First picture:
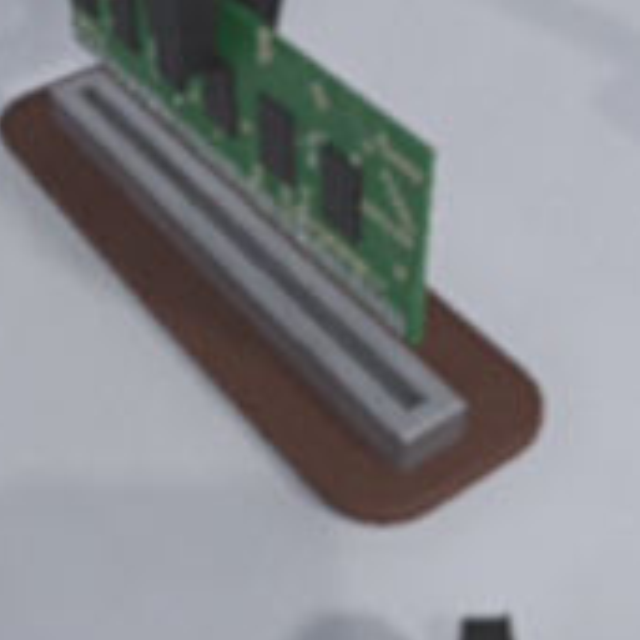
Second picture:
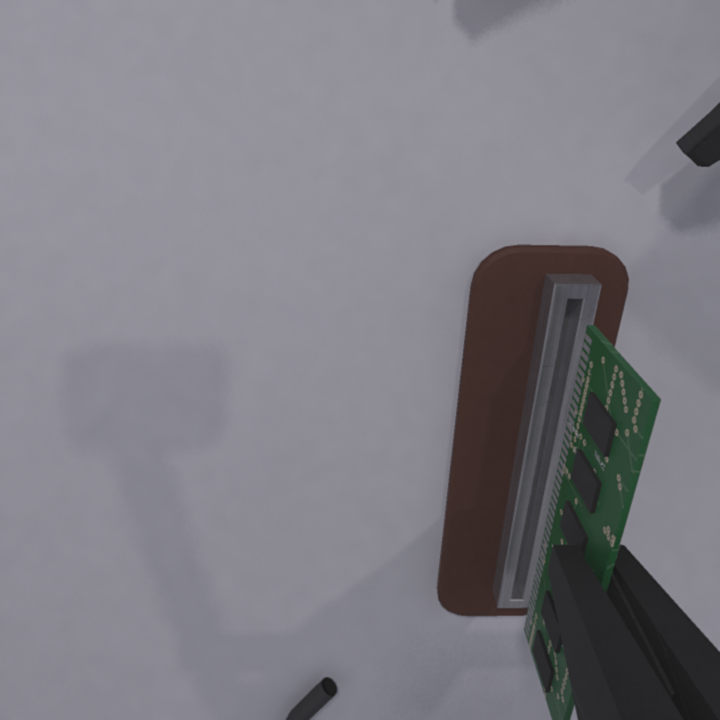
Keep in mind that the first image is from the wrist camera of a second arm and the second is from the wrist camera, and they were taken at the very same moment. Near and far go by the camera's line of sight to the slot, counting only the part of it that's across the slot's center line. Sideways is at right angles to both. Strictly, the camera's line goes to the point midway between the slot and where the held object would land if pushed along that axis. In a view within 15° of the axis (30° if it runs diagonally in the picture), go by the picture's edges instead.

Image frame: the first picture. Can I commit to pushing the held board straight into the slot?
Yes. It's lined up and straight, so push it straight in.
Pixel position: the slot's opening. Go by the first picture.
(223, 219)
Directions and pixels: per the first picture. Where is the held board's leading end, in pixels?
(217, 165)
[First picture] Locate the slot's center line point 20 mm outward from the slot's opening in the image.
(216, 113)
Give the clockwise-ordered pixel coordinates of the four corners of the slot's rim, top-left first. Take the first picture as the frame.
(75, 89), (92, 83), (426, 396), (405, 408)
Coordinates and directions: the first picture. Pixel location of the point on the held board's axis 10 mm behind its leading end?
(214, 111)
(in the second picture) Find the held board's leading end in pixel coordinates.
(553, 497)
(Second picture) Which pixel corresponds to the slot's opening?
(542, 469)
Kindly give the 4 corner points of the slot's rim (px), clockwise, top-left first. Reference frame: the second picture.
(567, 301), (583, 301), (523, 598), (511, 598)
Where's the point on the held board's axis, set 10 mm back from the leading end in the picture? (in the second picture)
(567, 526)
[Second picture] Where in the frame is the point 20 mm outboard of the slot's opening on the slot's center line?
(568, 523)
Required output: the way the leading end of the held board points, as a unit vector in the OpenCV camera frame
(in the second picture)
[-0.03, -0.45, 0.89]
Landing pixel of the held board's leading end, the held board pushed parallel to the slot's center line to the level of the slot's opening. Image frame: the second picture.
(542, 471)
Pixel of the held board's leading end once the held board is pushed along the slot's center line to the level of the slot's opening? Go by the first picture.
(220, 216)
